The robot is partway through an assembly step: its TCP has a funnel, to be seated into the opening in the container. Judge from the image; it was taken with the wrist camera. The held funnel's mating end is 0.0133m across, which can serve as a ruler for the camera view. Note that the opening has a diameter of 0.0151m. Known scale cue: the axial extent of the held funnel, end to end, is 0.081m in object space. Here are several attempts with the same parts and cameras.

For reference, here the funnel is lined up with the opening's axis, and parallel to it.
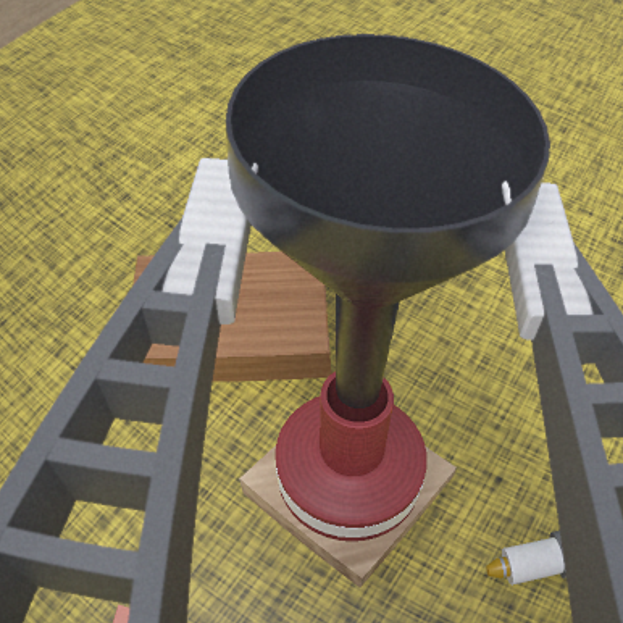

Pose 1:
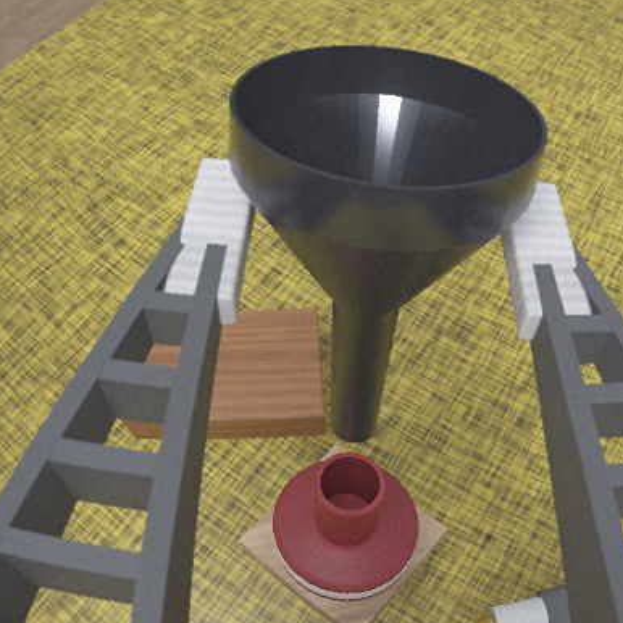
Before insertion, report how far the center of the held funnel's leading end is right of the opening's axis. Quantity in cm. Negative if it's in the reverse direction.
-0.07

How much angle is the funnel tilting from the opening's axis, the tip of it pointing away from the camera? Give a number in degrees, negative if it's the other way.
-12
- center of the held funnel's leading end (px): x=353, y=425
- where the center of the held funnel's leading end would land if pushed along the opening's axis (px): x=349, y=461

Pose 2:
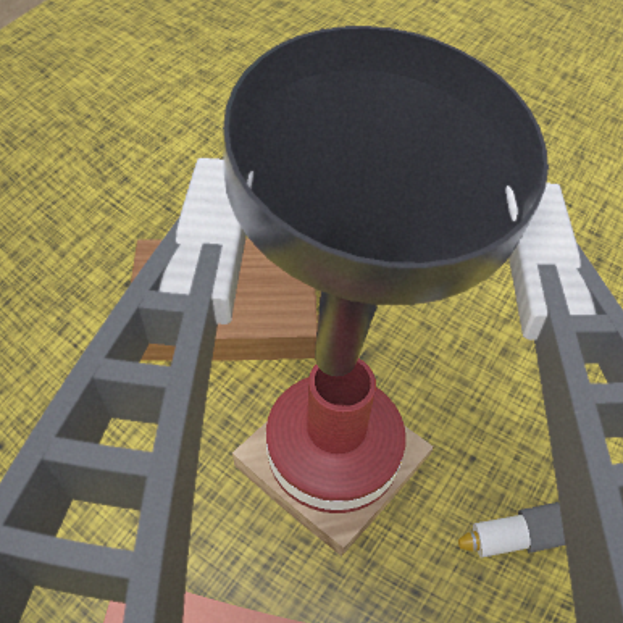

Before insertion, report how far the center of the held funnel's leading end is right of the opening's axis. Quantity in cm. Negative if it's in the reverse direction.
-0.25

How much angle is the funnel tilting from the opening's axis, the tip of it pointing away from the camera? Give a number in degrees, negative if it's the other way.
5
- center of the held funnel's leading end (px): x=335, y=357
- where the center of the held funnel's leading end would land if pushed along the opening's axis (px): x=333, y=384

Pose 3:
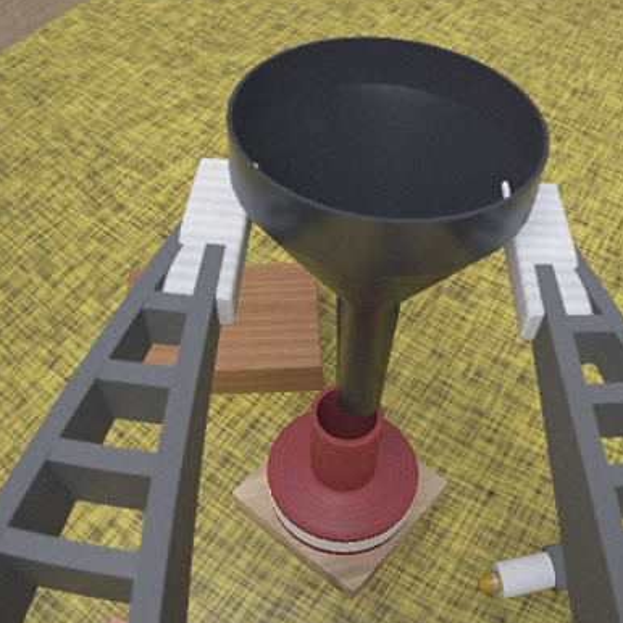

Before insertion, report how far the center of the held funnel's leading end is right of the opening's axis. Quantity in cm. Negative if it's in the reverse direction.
0.24

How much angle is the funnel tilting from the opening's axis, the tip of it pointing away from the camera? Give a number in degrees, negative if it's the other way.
-2
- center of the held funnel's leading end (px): x=358, y=397
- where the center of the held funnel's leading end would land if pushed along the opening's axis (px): x=357, y=409

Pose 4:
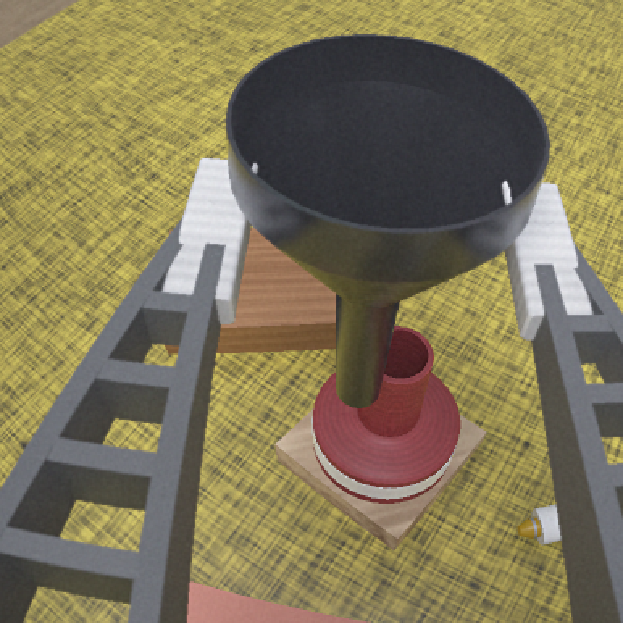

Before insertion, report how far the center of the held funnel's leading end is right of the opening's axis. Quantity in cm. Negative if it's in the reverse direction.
-0.87

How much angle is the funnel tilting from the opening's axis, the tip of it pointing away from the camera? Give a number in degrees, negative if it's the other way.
0
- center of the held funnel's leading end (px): x=358, y=389
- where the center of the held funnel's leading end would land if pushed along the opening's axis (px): x=358, y=389
